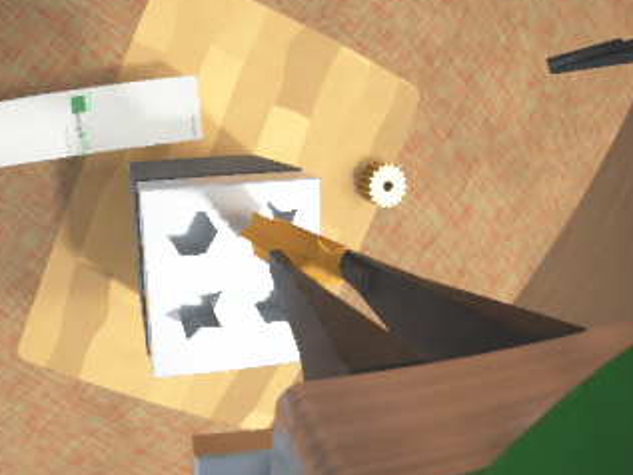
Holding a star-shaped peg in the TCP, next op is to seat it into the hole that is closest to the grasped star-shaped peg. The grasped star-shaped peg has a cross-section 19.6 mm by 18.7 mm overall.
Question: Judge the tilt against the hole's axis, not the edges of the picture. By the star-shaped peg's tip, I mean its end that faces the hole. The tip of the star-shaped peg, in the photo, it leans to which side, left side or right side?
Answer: left
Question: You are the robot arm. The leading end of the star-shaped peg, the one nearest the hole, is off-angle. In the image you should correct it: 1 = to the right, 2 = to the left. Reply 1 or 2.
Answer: 1
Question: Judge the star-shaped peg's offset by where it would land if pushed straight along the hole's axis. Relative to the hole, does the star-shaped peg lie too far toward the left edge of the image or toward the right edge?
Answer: It lies too far toward the left edge.
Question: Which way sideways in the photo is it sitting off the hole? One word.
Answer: left
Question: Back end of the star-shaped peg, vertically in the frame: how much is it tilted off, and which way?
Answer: 2°, up
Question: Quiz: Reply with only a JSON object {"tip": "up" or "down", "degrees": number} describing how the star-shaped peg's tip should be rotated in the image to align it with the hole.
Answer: {"tip": "up", "degrees": 2}
